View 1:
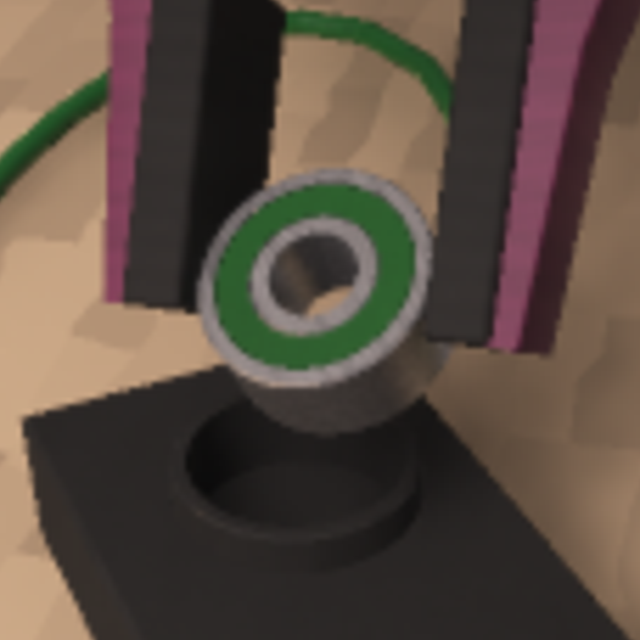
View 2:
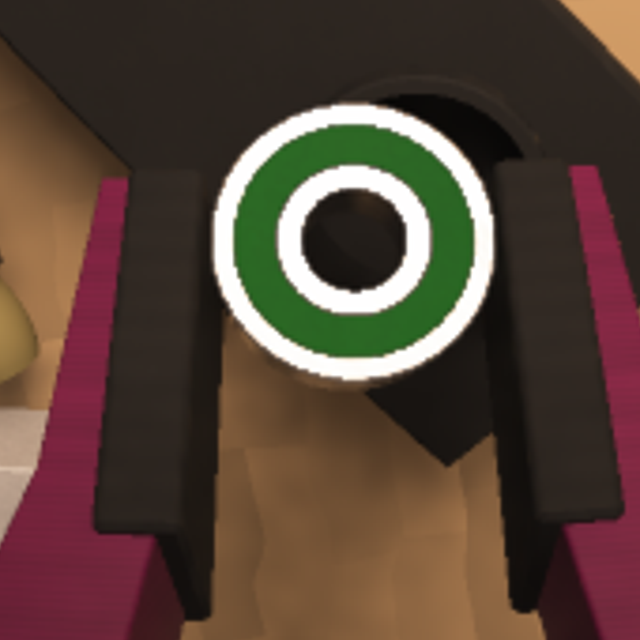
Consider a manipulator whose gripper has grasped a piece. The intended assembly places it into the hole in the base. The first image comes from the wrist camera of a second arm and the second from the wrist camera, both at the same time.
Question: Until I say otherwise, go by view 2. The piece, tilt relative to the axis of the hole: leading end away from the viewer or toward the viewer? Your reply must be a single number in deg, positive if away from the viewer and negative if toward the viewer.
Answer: +31

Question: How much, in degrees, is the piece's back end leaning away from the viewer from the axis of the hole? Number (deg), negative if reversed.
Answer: -31

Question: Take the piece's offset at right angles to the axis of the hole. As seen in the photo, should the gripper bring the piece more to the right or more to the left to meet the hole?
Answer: It should bring it more to the right.

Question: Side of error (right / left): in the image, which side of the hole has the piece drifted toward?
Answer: Left
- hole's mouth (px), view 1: (296, 455)
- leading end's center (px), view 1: (343, 326)
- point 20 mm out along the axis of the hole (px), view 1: (289, 287)
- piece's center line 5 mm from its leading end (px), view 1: (328, 300)
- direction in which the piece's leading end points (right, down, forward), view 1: [0.29, 0.33, 0.90]
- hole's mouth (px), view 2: (417, 206)
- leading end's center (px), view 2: (347, 260)
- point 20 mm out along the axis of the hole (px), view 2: (416, 283)
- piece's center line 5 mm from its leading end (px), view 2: (351, 250)
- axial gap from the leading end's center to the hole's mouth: 0.017 m
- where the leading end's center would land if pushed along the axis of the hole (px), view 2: (358, 196)
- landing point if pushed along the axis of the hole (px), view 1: (344, 472)
